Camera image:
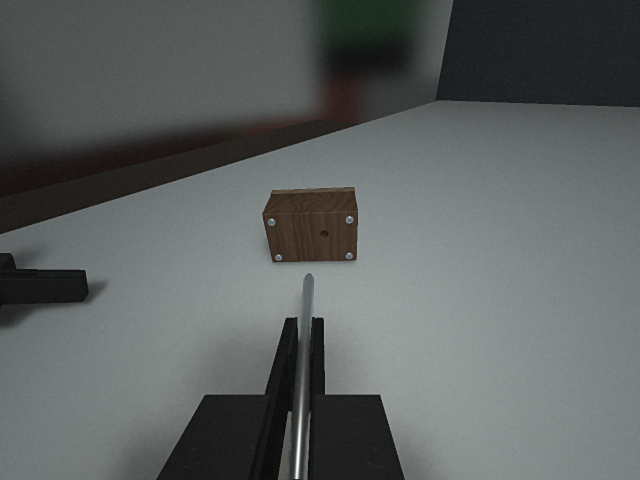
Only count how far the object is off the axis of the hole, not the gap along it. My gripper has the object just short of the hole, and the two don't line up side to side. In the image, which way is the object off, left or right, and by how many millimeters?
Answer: Left, 6.8 mm
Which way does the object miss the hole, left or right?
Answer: left
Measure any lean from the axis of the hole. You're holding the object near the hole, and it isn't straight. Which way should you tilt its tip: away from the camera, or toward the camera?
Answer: toward
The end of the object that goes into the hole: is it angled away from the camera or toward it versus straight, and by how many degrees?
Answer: Away from the camera, 2.8°
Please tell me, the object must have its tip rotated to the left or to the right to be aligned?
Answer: To the right.
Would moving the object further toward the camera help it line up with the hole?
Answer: No
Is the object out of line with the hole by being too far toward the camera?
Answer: Yes
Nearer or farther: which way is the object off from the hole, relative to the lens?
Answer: Nearer
